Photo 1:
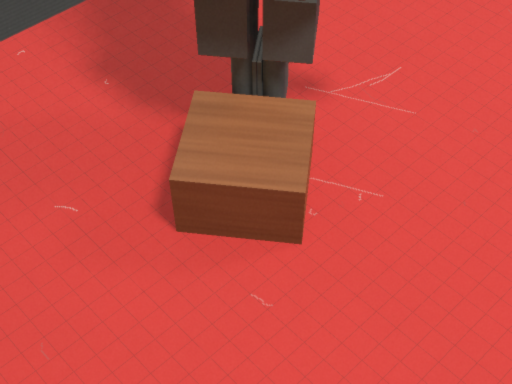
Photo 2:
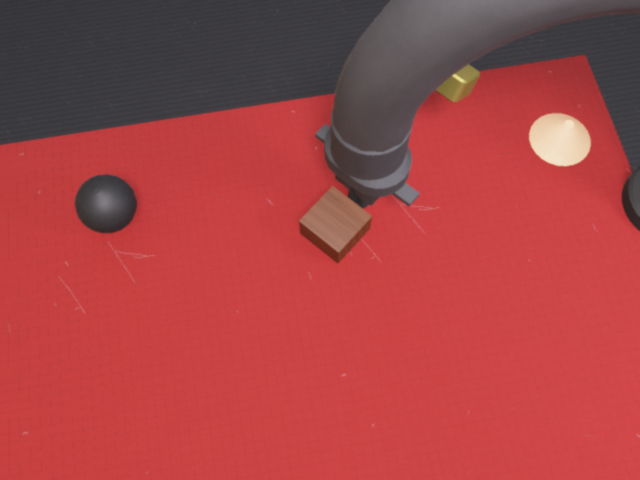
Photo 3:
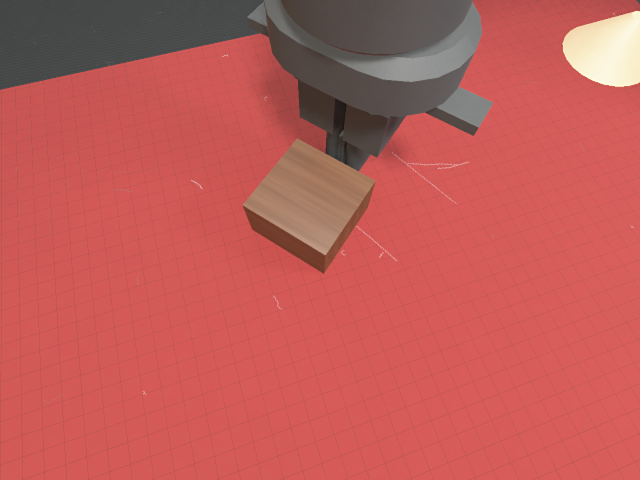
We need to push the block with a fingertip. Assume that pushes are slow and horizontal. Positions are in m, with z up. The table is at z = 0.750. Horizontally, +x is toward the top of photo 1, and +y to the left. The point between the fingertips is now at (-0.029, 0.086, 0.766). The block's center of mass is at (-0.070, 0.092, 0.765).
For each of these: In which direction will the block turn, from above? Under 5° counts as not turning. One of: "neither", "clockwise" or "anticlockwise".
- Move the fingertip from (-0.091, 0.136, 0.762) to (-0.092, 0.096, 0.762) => anticlockwise
